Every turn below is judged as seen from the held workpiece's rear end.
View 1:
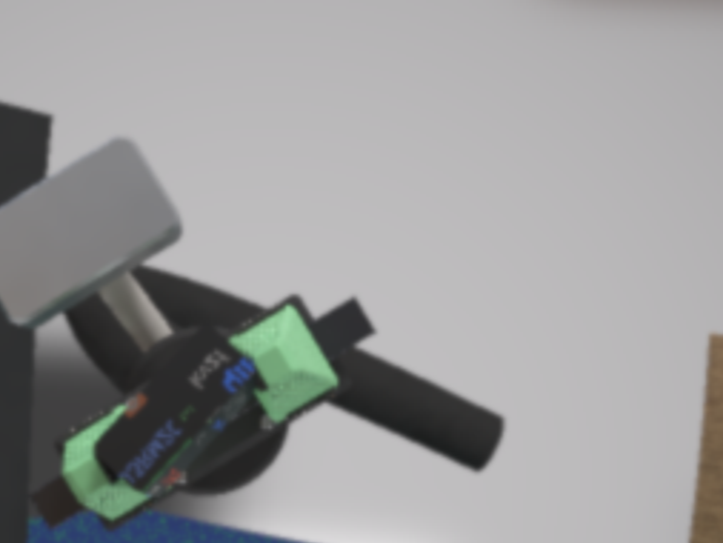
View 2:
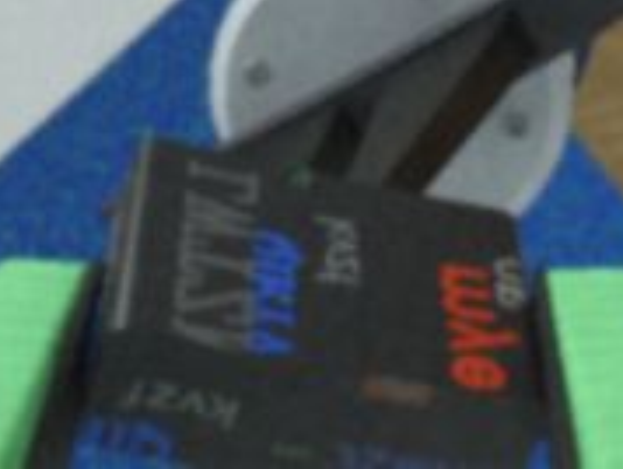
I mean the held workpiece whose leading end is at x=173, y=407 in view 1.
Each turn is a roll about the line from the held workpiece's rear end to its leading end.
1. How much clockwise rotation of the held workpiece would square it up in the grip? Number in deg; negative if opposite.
-17
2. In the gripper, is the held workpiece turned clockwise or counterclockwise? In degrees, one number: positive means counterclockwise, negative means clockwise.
-17
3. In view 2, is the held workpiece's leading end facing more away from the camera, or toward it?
away
